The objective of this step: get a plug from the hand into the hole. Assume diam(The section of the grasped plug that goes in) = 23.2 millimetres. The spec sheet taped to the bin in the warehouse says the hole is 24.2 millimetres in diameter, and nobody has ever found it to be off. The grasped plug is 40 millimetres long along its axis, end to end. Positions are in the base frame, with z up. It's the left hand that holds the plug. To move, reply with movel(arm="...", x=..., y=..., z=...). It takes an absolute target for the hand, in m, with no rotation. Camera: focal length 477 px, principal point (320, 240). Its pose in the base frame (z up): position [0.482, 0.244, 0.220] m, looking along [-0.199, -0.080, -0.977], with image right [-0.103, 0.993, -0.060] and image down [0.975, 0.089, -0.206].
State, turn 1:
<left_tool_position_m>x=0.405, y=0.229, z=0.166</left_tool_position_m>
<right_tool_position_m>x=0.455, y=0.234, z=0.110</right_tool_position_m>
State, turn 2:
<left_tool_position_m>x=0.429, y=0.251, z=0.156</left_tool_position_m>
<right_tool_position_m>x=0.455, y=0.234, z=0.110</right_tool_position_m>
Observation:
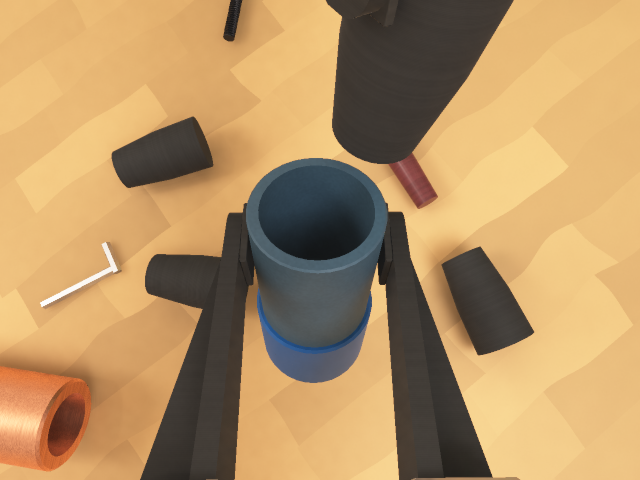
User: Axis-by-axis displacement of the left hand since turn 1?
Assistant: x=0.024, y=0.022, z=-0.010

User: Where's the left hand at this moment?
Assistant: x=0.429, y=0.251, z=0.156

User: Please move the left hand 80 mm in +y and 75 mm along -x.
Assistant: movel(arm="left", x=0.354, y=0.331, z=0.156)
